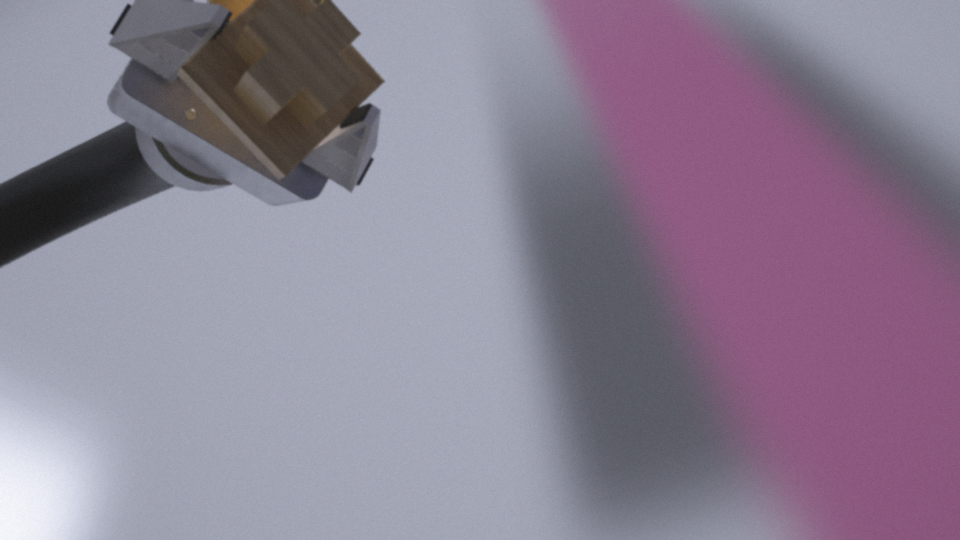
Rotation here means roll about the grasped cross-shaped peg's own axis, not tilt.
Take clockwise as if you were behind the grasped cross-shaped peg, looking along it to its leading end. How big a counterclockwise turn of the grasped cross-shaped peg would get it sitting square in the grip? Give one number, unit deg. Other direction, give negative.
-16
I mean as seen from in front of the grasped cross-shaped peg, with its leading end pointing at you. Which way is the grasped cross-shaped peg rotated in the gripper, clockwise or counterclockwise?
Clockwise
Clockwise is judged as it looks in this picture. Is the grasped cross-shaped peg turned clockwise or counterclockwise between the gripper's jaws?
Clockwise
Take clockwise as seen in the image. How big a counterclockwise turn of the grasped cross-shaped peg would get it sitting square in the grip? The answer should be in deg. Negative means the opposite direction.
16
